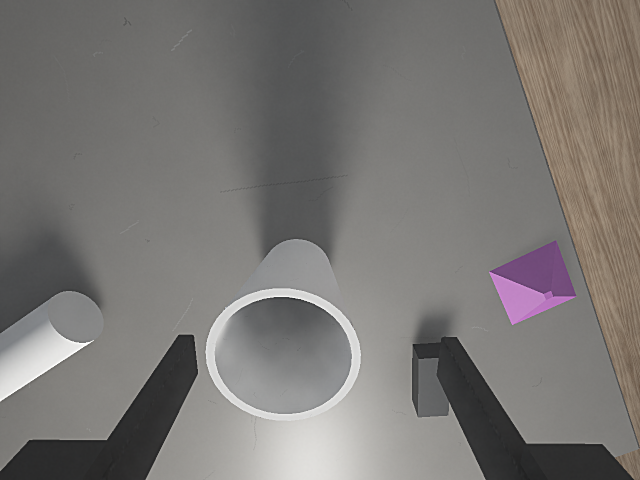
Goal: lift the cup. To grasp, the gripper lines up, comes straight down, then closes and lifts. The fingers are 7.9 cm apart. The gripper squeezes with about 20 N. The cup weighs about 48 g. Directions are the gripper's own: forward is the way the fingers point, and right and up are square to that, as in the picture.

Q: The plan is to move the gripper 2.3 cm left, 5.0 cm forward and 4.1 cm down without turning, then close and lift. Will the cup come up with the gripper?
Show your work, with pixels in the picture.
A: Open fingertips: (192, 362) and (350, 364)
Their height above the table: 6.0 cm
Way in: clear.
The fingers overlap it by 3.1 cm from their tips.
They only catch its edge, so the first finger pushes it aside.
Answer: No.

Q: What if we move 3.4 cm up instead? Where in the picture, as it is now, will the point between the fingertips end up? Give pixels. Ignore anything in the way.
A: (318, 256)

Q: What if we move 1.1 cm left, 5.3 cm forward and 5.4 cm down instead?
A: (295, 381)

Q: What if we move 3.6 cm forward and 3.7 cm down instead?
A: (317, 375)

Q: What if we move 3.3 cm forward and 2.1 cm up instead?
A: (318, 258)

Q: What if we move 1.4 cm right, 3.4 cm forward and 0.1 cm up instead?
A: (352, 304)

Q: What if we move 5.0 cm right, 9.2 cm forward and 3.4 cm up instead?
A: (409, 199)
